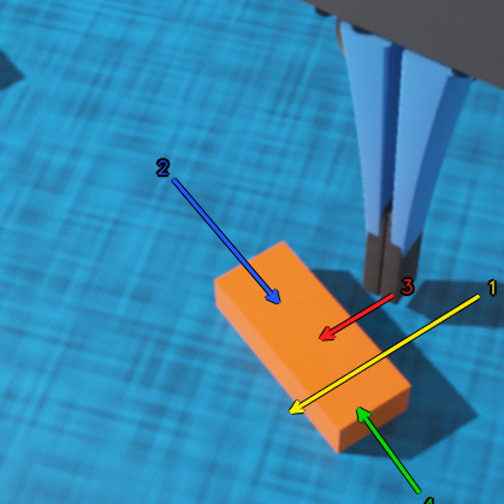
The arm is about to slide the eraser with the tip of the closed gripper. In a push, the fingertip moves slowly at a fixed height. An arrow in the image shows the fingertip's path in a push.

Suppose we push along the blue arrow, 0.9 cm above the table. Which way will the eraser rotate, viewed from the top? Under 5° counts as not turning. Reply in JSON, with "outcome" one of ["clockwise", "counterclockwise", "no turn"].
{"outcome": "no turn"}
